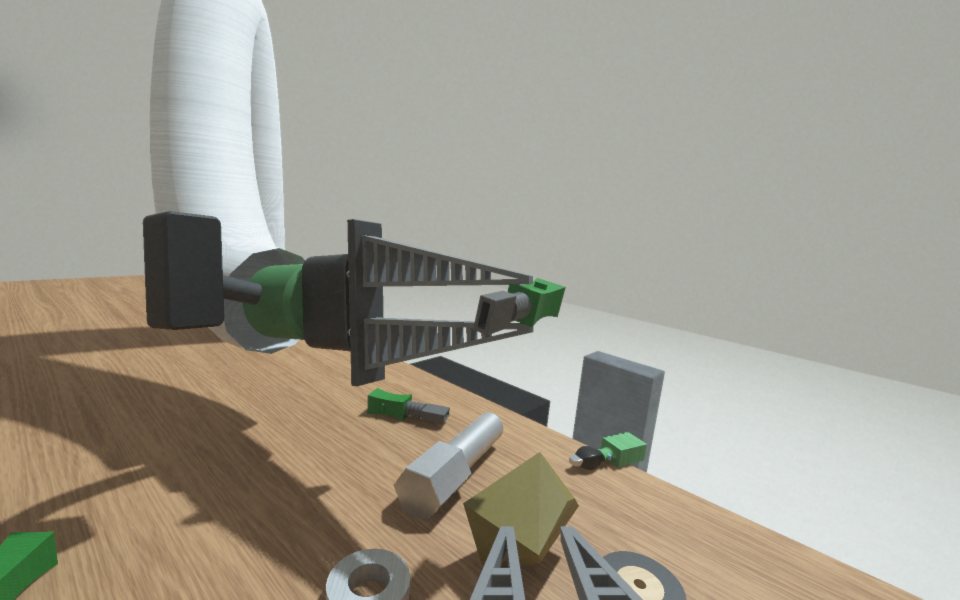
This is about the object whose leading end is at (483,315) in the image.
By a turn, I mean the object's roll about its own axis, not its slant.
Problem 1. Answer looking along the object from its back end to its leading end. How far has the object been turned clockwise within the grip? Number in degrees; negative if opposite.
-18
